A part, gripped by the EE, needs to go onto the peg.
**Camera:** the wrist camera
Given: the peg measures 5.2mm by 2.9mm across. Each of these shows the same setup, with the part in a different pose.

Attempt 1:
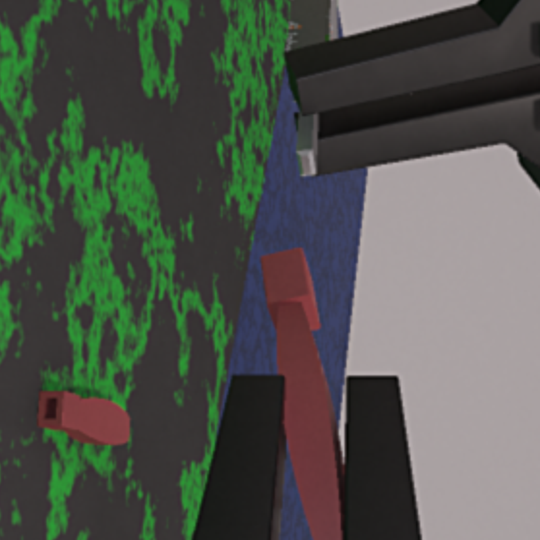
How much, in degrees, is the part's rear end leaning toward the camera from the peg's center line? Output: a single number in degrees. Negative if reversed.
-16
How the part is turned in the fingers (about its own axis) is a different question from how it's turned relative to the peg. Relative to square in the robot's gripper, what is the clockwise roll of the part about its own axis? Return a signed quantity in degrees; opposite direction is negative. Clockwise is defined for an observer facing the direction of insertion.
-10
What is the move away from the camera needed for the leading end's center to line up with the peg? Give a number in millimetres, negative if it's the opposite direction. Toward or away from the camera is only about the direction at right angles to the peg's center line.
-8.8
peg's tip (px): (306, 164)
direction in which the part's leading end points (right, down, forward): [-0.16, -0.77, 0.61]
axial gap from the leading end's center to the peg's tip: 21.7 mm

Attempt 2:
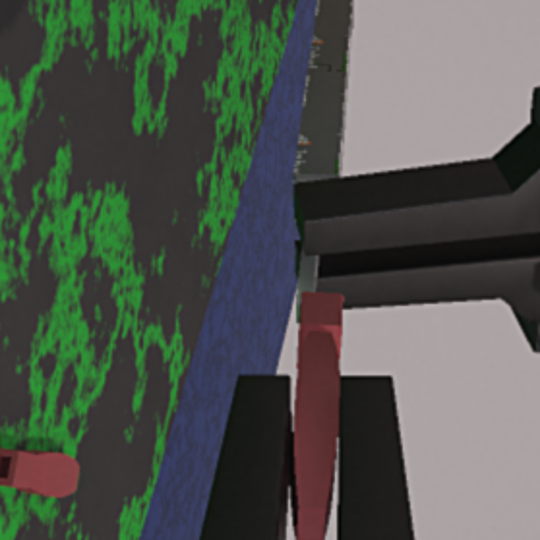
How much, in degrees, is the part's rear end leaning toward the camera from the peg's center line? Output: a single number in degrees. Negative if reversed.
5
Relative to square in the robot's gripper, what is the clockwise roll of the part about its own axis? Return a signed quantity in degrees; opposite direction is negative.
4
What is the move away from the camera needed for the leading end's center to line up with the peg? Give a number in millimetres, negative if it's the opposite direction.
2.3
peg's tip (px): (304, 314)
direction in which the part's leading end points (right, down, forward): [0.00, -0.53, 0.85]
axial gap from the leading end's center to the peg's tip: 2.5 mm

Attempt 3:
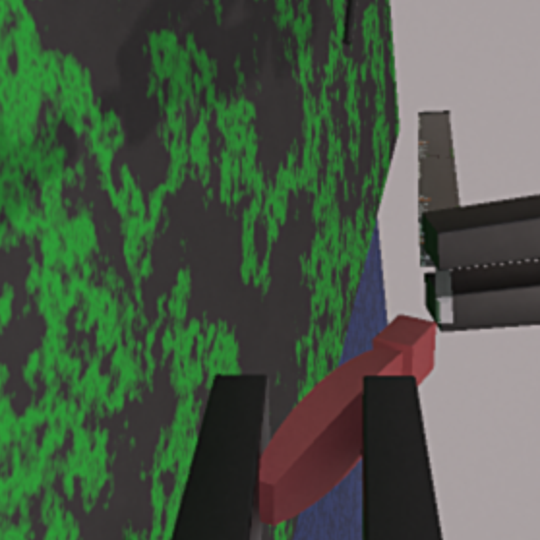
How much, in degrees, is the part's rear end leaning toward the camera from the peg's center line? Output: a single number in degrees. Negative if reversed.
-2
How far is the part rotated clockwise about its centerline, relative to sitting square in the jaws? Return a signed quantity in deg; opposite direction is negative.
1
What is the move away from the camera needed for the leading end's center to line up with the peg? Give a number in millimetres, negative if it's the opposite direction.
-0.8
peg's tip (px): (444, 311)
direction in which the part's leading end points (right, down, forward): [0.43, -0.39, 0.82]
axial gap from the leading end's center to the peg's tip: 11.7 mm

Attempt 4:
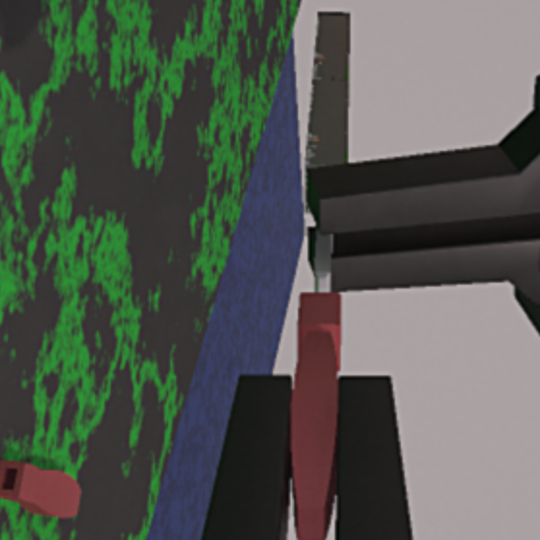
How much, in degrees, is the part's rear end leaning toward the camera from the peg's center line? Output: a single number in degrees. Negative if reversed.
0
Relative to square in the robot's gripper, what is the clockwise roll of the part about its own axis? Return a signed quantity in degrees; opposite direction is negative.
0
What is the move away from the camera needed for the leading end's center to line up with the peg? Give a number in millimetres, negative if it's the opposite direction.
0.0
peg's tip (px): (322, 286)
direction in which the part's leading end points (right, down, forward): [0.00, -0.53, 0.85]
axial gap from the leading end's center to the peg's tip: 9.9 mm

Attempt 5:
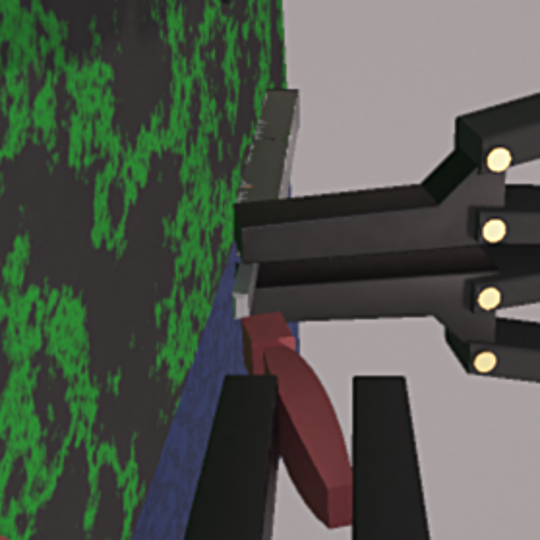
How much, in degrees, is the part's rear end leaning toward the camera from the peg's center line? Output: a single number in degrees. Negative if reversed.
3
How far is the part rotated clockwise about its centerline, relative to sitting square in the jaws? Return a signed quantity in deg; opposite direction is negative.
-2
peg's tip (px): (240, 307)
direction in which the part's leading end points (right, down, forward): [-0.27, -0.40, 0.87]
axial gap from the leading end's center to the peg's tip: 12.8 mm

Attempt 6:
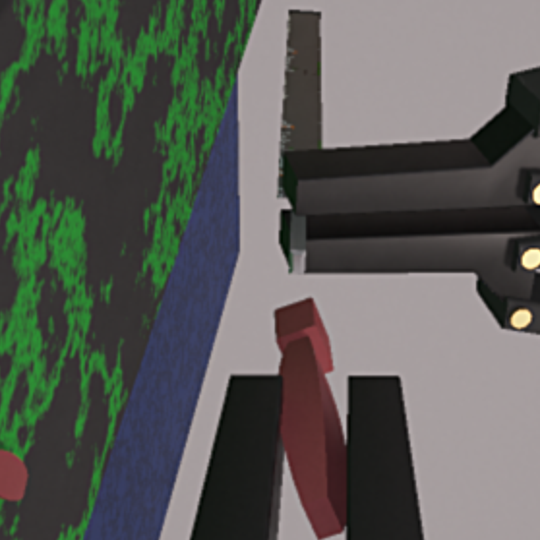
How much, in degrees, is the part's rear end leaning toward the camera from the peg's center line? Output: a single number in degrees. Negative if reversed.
2
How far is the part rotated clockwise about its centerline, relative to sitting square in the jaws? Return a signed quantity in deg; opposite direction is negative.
-19
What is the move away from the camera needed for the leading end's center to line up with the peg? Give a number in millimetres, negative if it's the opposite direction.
-3.6
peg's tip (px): (297, 264)
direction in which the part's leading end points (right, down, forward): [-0.10, -0.48, 0.87]
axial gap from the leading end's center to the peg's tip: 16.0 mm

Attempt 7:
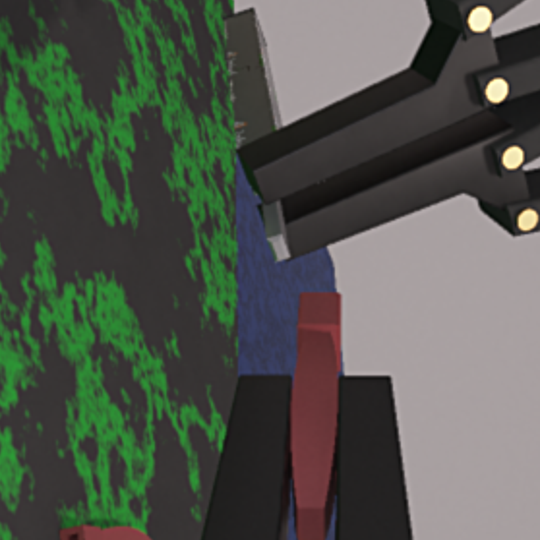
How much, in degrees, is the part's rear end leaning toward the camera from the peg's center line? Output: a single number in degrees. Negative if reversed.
-1
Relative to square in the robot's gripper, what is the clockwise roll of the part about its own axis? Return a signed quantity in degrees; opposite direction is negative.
0
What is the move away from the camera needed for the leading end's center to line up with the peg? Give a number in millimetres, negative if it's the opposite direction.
-5.9
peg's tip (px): (278, 249)
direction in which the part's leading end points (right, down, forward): [0.00, -0.53, 0.85]
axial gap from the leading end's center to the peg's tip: 16.4 mm
